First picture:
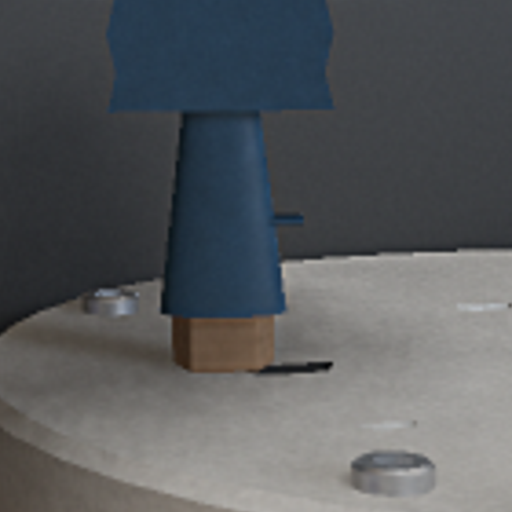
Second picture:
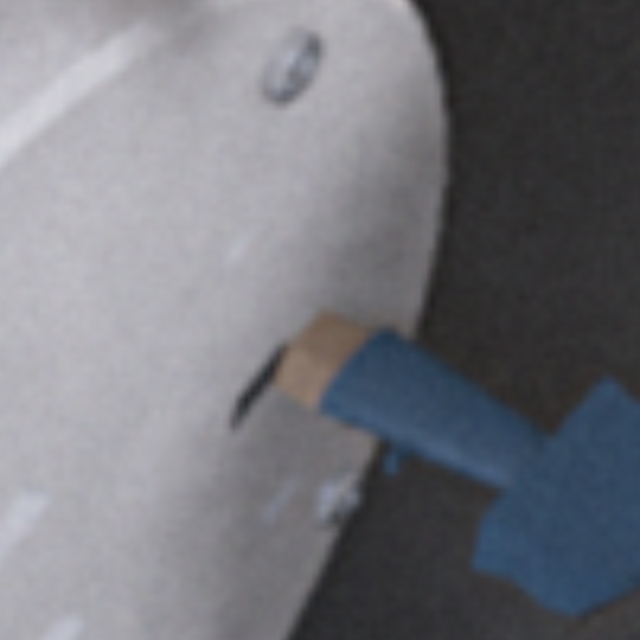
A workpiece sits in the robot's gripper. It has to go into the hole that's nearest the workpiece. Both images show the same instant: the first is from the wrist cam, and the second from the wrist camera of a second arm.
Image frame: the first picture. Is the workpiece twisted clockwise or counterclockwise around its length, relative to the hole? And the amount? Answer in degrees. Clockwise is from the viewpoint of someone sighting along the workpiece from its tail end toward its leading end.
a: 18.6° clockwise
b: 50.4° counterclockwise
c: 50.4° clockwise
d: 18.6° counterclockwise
a
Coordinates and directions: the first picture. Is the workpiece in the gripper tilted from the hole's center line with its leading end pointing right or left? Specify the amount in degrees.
right, 0.6°
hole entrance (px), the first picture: (289, 369)
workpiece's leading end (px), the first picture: (223, 367)
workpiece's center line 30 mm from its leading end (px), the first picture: (220, 30)
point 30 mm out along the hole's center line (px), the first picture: (289, 31)
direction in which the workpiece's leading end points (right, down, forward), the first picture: [0.01, 0.99, 0.11]
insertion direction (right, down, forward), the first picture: [0.00, 1.00, 0.06]
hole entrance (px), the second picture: (261, 381)
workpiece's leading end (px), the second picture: (304, 341)
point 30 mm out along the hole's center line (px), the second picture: (567, 566)
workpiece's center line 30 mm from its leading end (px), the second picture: (611, 508)
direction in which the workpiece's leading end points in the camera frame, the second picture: [-0.85, -0.42, 0.30]
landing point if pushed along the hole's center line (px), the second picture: (302, 340)
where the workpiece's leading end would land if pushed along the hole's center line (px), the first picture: (223, 369)
